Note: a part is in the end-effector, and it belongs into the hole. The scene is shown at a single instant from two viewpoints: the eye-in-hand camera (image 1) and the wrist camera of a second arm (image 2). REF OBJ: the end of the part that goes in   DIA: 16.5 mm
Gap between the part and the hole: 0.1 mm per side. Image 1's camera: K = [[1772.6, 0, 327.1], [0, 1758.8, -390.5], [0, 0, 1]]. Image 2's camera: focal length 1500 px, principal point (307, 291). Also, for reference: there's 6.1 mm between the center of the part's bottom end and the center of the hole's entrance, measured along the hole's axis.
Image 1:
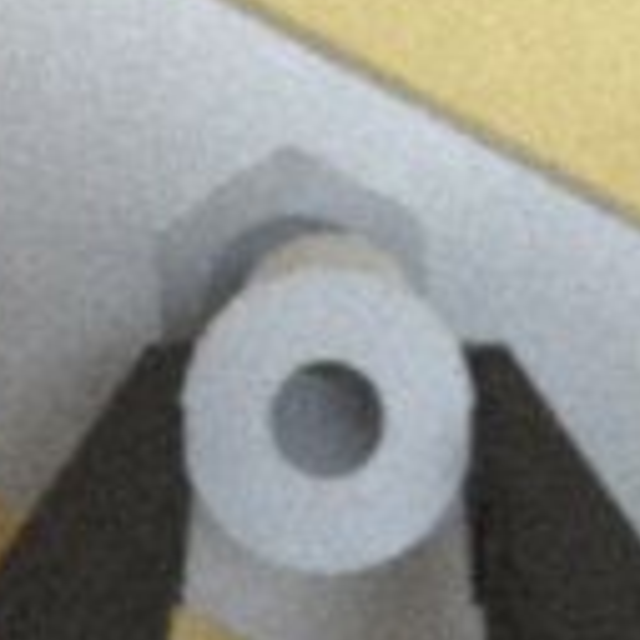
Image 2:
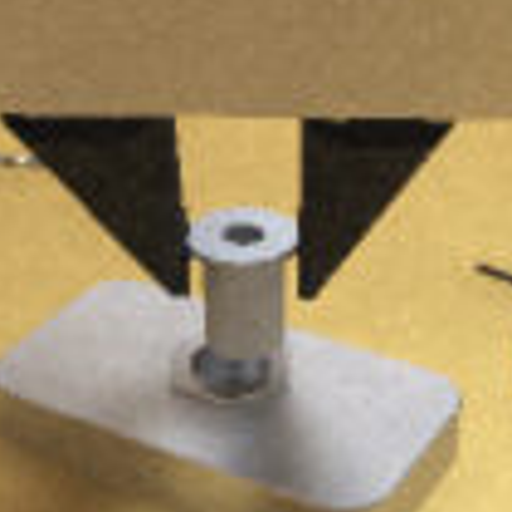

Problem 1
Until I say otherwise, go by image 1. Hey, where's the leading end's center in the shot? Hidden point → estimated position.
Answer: (327, 327)
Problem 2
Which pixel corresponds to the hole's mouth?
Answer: (292, 306)
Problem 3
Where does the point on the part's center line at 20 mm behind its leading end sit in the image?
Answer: (327, 401)
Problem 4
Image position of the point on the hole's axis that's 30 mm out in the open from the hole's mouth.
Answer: (284, 415)
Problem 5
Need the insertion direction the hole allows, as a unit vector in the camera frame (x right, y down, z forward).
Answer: [0.00, 0.12, 0.99]
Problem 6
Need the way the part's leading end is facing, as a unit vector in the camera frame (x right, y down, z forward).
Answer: [0.00, 0.12, 0.99]
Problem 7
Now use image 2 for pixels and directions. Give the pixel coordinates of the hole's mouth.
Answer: (229, 361)
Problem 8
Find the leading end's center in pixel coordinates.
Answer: (245, 337)
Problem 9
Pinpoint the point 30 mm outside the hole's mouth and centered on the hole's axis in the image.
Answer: (227, 234)
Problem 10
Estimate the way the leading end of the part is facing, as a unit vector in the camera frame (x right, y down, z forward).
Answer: [-0.01, 0.86, 0.52]
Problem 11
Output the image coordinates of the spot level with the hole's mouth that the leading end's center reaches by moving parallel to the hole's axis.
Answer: (245, 362)
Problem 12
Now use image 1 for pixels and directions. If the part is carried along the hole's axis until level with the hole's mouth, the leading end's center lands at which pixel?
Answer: (327, 309)
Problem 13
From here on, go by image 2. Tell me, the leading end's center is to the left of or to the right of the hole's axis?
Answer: right
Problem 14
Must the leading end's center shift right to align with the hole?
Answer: no
